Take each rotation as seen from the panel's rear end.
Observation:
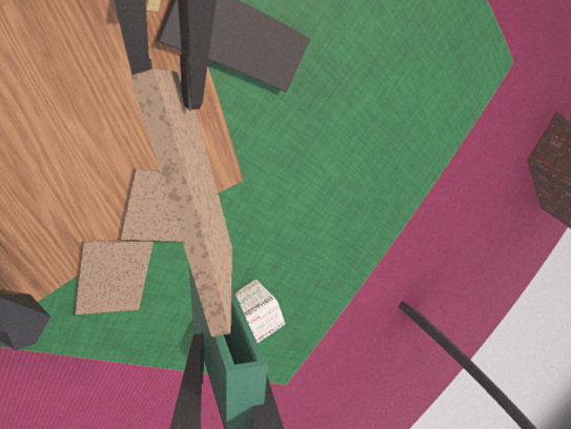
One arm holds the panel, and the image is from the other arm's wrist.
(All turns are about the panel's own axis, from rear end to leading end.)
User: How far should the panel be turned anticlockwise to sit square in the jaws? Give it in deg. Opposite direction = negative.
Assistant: 15

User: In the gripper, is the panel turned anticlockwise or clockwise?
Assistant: clockwise
